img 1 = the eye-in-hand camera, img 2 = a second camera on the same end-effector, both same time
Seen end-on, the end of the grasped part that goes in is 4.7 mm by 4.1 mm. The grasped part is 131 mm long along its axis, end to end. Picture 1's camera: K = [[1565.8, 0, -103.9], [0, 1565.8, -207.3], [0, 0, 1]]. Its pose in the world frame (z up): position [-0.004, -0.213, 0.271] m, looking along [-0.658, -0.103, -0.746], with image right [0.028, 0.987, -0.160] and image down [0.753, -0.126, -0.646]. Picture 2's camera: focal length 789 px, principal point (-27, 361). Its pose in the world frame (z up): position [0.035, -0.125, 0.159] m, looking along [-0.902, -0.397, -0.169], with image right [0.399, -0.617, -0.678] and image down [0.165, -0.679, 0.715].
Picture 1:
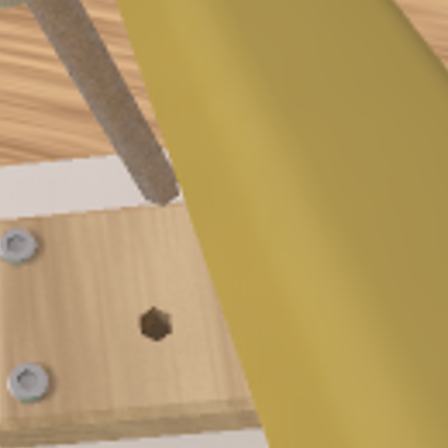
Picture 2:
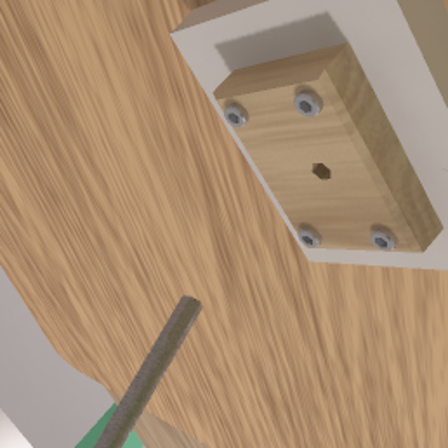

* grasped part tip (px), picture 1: (161, 189)
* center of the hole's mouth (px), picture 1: (155, 324)
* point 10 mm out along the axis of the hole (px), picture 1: (152, 295)
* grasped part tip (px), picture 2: (193, 300)
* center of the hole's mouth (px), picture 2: (321, 171)
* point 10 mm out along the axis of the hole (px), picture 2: (292, 203)
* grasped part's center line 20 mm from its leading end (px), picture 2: (144, 385)
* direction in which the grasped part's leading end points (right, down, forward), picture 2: [0.52, -0.84, 0.14]
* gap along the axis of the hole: 41.1 mm
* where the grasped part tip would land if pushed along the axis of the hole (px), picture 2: (316, 163)
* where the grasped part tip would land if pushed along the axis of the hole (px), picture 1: (171, 323)
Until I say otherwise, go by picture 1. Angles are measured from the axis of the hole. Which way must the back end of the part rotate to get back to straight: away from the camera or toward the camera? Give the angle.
Away from the camera, 4°
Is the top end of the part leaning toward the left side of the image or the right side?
Left side
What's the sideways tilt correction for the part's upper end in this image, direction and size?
Right, 11°
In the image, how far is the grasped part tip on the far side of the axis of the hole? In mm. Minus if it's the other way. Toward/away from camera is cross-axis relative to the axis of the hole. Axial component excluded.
0.1
